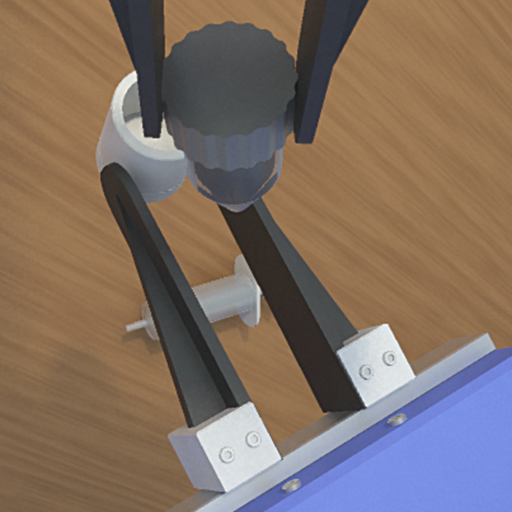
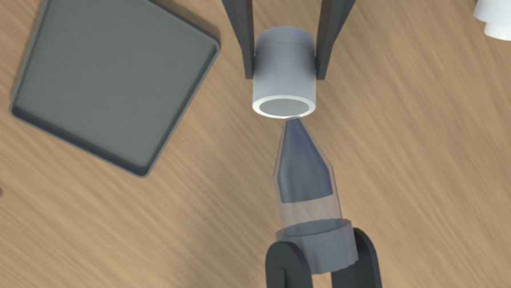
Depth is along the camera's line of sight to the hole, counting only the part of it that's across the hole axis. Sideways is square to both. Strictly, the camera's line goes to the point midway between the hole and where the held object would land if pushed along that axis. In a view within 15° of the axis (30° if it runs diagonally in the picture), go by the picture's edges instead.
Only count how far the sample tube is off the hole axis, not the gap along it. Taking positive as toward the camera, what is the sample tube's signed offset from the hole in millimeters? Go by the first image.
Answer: +19 mm
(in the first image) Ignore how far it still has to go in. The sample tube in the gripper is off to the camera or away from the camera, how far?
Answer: To the camera, 19 mm.
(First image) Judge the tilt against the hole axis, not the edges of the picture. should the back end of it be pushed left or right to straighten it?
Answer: right
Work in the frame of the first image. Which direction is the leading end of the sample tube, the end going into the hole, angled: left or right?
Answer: right
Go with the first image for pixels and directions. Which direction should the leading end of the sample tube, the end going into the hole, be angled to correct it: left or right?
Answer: left
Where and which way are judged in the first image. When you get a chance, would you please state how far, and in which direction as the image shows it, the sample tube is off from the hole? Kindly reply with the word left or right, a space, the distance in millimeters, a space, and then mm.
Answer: right 27 mm
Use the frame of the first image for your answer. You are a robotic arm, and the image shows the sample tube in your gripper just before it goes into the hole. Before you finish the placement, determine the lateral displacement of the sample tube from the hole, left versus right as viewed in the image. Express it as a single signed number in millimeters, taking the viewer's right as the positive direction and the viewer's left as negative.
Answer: +27 mm
